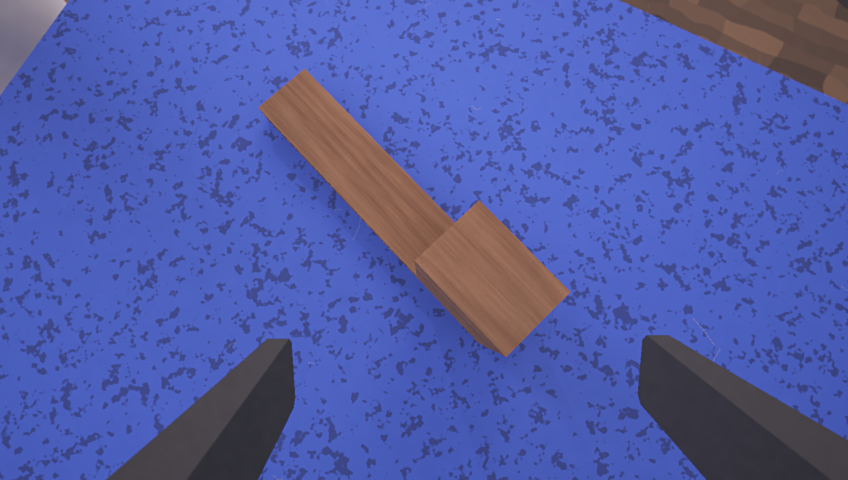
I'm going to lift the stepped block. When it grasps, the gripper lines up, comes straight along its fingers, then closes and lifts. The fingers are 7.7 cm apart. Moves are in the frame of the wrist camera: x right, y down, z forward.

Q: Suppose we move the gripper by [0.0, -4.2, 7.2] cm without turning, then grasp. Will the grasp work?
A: No.

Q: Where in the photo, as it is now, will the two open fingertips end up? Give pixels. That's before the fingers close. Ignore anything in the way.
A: [347, 204] and [548, 203]

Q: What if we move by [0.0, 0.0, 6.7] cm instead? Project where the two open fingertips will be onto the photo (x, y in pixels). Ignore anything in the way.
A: [345, 318] and [553, 316]

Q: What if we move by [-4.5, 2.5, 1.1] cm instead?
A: [122, 459] and [436, 456]

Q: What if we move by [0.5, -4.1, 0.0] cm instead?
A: [315, 186] and [662, 183]

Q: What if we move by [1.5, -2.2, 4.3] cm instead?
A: [379, 262] and [620, 260]

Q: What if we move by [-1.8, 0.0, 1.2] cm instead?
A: [233, 356] and [542, 353]

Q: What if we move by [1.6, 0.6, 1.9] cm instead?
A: [373, 373] and [665, 370]
